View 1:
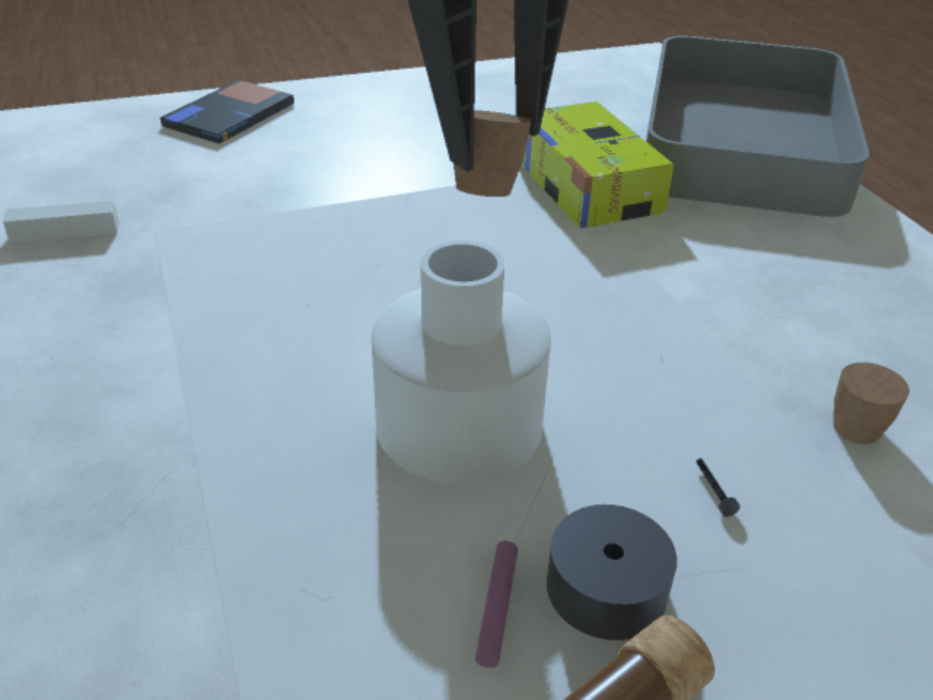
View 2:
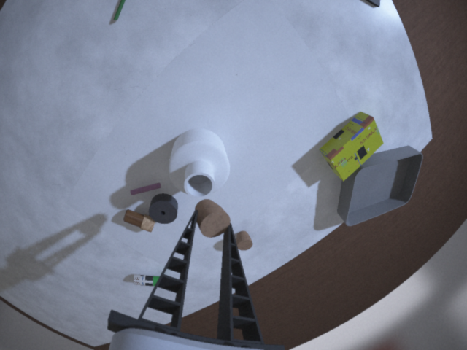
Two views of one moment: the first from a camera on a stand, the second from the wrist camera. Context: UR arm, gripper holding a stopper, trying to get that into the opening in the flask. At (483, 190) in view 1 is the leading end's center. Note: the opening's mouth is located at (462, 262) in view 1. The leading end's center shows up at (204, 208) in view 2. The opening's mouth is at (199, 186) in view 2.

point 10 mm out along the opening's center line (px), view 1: (463, 237)
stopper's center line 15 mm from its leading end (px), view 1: (488, 144)
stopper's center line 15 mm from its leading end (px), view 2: (211, 218)
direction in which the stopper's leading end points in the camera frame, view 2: [-0.43, -0.42, 0.80]
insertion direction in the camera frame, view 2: [-0.14, -0.49, 0.86]
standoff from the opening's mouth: 27.1 mm
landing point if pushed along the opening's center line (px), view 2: (203, 190)
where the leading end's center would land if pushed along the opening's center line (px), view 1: (480, 260)
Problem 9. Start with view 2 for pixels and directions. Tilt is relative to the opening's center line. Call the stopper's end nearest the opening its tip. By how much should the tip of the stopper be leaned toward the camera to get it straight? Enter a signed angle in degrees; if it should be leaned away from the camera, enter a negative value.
2°
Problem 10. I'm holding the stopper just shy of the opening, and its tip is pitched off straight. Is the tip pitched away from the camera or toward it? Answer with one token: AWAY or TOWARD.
AWAY
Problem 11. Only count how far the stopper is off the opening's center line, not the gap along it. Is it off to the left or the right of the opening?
right
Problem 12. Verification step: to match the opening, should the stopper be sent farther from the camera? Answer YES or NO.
NO
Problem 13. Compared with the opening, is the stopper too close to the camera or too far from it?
Too far
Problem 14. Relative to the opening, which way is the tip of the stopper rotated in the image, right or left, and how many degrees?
Left, 18 degrees
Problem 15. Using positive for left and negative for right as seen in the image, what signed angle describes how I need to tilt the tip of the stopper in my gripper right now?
-18°
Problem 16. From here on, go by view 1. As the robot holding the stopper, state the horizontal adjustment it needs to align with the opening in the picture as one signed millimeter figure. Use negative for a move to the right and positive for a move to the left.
+6.1 mm
